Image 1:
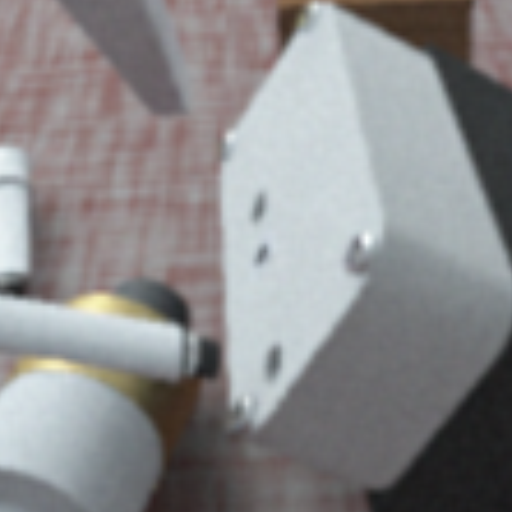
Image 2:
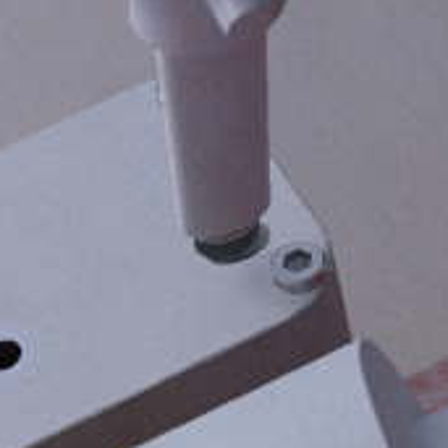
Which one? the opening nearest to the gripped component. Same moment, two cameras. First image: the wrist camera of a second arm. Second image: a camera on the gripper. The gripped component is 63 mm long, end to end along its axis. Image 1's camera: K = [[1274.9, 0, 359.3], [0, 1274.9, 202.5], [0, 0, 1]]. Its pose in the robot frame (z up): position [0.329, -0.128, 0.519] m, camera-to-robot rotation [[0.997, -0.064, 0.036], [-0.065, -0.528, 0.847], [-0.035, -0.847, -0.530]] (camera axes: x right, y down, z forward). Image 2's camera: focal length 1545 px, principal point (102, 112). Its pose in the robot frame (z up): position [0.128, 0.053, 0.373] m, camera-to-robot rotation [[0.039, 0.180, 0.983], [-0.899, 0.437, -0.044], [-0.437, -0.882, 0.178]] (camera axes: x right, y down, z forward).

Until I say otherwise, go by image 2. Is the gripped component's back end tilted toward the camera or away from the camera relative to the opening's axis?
toward
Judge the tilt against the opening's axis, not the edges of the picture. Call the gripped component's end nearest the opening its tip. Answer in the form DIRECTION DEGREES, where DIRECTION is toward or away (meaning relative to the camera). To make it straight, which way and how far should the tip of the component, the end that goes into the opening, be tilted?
toward 12
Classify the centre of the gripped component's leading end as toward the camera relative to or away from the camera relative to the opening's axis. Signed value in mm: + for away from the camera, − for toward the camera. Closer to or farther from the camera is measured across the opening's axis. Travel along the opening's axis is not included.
-5.2
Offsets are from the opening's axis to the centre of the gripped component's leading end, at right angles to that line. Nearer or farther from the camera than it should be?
nearer
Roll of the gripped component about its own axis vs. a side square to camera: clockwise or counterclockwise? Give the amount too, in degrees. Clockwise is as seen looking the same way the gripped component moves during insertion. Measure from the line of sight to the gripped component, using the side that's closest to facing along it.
20° counterclockwise
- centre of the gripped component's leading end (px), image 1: (216, 360)
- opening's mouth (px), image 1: (272, 365)
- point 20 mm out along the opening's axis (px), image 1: (163, 319)
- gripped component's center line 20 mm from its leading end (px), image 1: (96, 340)
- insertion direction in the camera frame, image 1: [0.84, 0.41, 0.37]
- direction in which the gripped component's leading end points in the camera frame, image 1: [0.93, 0.20, 0.32]
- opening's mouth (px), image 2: (238, 241)
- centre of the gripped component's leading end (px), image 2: (227, 238)
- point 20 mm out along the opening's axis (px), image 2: (207, 137)
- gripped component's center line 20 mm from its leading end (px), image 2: (220, 151)
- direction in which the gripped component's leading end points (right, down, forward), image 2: [0.10, 0.54, 0.84]
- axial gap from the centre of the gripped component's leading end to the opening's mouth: 7.6 mm
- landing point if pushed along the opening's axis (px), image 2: (238, 275)
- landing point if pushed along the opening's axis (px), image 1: (256, 376)
